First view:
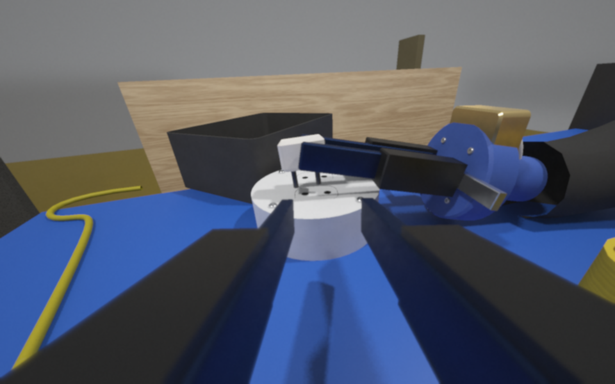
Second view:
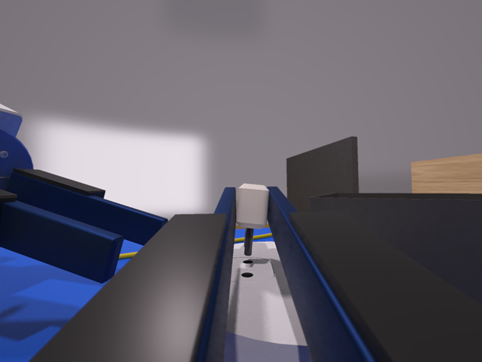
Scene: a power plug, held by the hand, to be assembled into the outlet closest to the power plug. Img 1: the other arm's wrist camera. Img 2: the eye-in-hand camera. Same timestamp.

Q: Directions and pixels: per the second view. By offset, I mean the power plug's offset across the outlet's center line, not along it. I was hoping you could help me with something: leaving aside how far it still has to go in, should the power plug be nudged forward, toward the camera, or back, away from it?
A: forward
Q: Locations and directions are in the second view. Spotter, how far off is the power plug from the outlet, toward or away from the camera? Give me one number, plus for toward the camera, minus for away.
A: -7 mm
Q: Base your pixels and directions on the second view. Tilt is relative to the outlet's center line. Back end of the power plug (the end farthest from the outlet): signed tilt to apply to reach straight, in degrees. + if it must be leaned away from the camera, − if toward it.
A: -4°
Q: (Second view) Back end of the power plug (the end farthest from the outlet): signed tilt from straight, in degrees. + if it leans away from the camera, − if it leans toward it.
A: 4°
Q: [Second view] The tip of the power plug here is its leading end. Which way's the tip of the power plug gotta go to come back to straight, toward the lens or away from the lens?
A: Away
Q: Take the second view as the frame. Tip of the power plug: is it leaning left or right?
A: Left.
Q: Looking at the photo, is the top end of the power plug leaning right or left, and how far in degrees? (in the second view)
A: Right, 6°
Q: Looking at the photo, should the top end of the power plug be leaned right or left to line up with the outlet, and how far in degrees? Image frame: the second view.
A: Left, 6°
